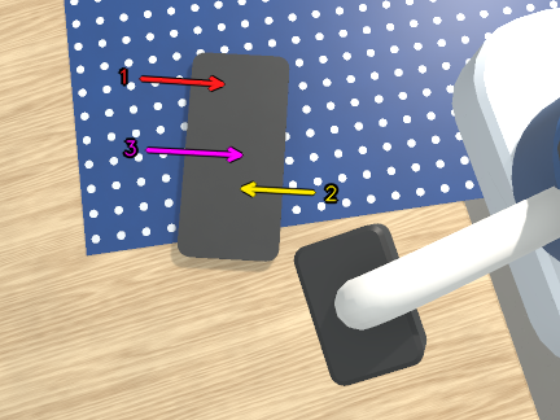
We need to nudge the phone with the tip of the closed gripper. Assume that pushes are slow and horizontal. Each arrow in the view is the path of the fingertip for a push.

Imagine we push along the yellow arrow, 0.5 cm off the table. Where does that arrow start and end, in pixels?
From (313, 192) to (243, 188)

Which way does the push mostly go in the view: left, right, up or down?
left

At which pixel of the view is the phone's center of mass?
(235, 154)

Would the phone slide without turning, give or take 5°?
No
